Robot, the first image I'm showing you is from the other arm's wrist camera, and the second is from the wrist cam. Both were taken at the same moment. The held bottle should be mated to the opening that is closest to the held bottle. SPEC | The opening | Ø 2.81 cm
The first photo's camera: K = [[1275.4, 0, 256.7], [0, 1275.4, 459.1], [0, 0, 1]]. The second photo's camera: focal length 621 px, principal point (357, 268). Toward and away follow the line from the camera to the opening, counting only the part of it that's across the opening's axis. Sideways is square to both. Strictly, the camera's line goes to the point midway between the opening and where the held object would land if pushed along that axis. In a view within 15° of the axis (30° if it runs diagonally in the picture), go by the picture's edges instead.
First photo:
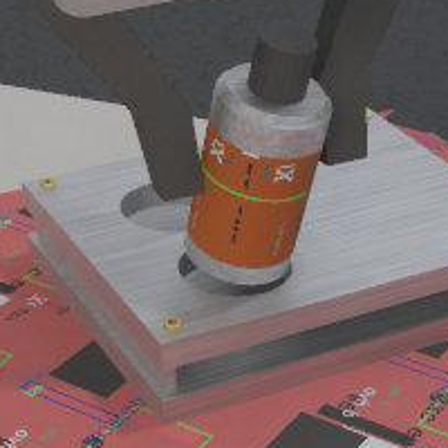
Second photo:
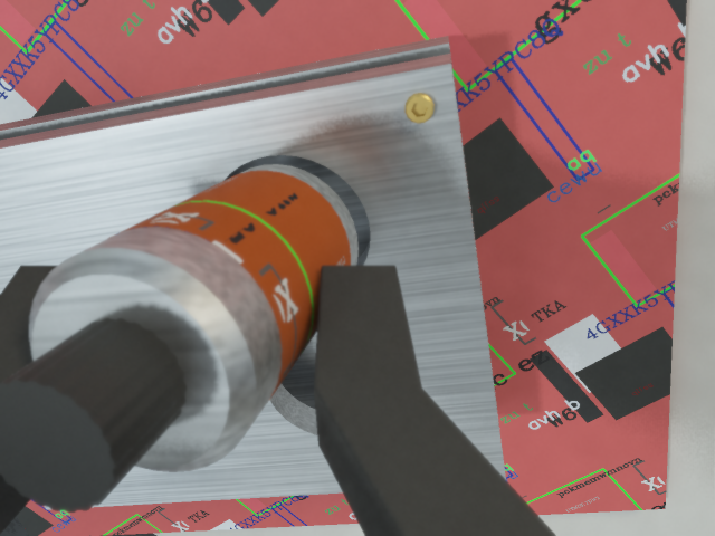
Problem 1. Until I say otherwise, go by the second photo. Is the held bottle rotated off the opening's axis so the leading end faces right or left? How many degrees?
right, 11.0°
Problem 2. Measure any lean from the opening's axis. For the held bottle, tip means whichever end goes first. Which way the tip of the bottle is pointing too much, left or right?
It points too much to the right.
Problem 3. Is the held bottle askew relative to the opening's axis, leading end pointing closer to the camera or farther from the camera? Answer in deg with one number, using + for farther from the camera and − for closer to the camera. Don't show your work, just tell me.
4.9
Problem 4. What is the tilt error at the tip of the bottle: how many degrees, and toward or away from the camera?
4.9° away from the camera
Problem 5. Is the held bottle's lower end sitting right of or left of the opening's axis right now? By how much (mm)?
0 mm
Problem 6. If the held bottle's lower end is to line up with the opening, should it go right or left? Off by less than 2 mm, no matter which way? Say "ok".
ok
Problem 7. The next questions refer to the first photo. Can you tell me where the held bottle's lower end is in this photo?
(235, 257)
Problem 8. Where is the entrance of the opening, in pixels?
(235, 265)
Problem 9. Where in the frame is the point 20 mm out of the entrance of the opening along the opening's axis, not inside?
(236, 191)
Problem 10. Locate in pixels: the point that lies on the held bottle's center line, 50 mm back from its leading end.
(280, 72)
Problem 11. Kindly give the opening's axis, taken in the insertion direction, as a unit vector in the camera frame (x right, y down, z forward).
[-0.03, 0.78, 0.63]
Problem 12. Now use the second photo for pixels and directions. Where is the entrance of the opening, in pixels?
(289, 233)
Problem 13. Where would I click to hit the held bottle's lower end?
(285, 239)
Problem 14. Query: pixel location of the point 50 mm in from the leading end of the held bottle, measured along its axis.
(104, 397)
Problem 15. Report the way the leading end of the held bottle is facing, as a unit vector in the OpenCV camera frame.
[0.24, -0.34, 0.91]
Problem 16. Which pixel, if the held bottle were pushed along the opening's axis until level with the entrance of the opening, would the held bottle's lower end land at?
(288, 232)
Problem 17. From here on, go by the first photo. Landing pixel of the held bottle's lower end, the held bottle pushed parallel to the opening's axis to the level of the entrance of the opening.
(235, 266)
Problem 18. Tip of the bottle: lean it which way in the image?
Right
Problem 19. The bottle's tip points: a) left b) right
a
